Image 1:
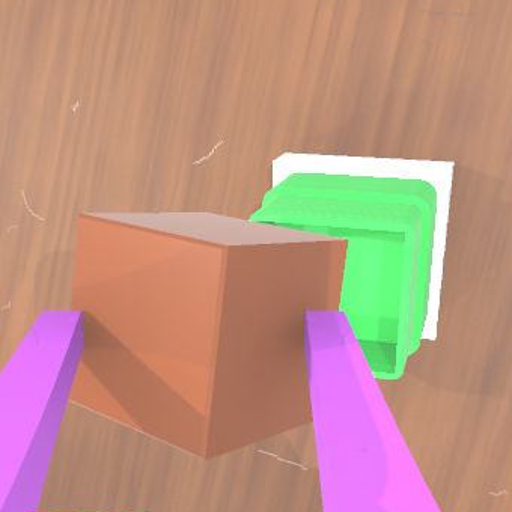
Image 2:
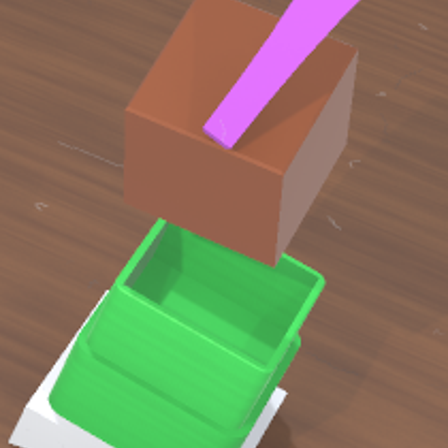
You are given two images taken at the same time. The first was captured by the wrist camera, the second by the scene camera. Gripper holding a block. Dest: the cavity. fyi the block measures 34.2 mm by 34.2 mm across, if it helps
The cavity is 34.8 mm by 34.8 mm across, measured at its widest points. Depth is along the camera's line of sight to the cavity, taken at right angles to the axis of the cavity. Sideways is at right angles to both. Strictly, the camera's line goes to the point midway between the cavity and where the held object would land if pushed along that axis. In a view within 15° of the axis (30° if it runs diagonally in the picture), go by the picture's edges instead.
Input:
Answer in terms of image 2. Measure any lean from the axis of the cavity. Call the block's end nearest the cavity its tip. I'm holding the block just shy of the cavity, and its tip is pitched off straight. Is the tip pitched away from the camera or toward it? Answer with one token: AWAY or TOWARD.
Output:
AWAY
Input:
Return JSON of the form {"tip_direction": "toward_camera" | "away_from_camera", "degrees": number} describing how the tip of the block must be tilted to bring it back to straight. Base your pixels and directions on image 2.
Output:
{"tip_direction": "toward_camera", "degrees": 21}
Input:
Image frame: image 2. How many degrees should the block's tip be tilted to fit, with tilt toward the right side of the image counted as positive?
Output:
-12°
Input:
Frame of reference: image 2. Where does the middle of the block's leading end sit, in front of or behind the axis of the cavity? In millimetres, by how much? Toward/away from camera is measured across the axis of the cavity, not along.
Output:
5.3 mm in front
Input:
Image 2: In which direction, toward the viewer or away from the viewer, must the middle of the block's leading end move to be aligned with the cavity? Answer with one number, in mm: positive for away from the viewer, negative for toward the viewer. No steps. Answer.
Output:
+5.3
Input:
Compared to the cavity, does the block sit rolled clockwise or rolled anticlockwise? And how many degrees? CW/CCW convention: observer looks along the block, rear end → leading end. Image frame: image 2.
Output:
1 degree clockwise
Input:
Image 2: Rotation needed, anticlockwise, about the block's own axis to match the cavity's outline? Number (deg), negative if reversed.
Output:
+1
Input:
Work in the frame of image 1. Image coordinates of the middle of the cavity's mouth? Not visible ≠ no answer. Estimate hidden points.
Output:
[325, 297]
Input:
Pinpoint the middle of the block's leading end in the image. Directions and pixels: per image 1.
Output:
[265, 310]
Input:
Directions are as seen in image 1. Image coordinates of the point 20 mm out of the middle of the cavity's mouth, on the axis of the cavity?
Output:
[306, 328]
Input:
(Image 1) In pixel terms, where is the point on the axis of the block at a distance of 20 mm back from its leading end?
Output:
[198, 320]
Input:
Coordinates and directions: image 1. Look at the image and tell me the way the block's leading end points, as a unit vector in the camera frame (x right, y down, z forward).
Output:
[0.62, -0.09, 0.78]
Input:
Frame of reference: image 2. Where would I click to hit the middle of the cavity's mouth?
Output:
[222, 280]
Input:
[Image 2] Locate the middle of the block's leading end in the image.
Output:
[235, 175]
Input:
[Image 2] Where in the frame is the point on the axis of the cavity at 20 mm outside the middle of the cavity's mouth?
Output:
[256, 217]
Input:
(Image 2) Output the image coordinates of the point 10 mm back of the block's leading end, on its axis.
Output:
[237, 148]
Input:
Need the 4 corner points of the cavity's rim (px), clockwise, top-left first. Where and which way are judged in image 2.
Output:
[181, 200], [319, 277], [266, 366], [122, 284]
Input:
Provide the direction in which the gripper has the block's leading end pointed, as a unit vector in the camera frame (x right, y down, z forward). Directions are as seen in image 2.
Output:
[0.11, 0.54, 0.83]
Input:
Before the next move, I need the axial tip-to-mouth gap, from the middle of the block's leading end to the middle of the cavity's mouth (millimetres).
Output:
31.6
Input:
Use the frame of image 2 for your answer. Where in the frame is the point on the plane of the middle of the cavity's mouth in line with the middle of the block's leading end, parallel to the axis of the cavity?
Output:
[181, 277]
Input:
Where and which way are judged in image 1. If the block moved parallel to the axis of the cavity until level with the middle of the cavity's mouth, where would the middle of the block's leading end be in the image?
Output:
[302, 264]
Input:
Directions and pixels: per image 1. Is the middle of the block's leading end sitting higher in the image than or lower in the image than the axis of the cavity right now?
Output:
Higher
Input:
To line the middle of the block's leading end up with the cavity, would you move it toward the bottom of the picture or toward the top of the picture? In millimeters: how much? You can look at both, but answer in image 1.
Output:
7.7 mm down
